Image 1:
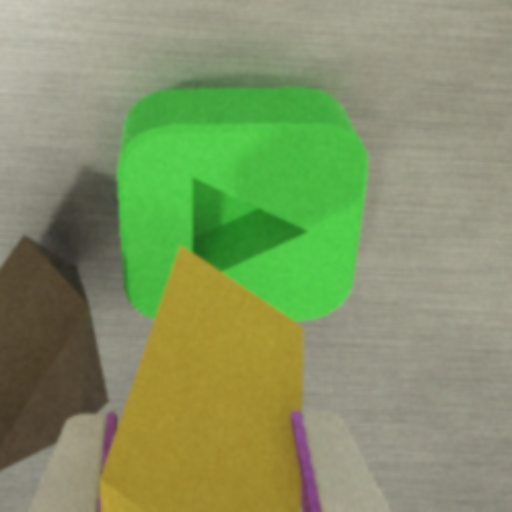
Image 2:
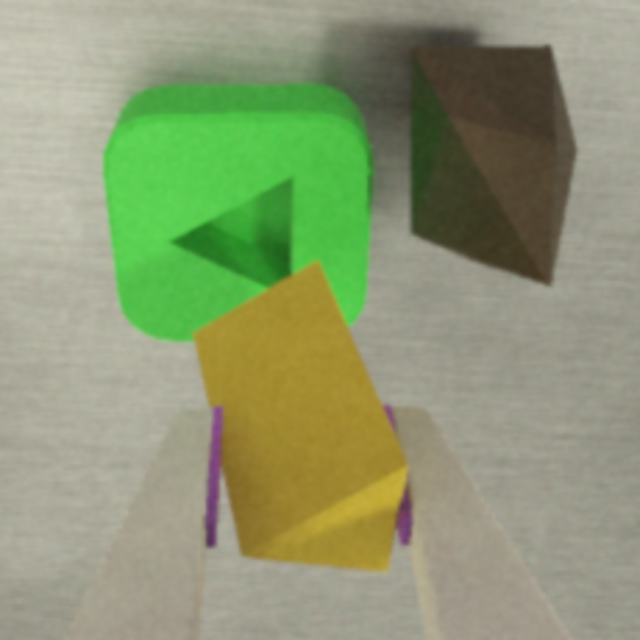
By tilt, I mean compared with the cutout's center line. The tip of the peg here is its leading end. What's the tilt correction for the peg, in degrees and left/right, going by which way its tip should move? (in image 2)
13° right

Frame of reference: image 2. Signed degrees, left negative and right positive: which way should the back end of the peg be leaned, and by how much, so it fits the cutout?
-13°

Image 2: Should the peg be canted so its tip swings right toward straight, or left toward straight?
Right

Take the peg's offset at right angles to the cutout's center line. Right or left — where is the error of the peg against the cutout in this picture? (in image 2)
Right

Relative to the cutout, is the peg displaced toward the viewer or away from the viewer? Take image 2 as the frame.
Away from the viewer

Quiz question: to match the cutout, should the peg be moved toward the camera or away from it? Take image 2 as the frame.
Toward it

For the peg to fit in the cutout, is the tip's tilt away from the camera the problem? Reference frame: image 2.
No

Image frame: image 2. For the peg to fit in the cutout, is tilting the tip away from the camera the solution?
Yes
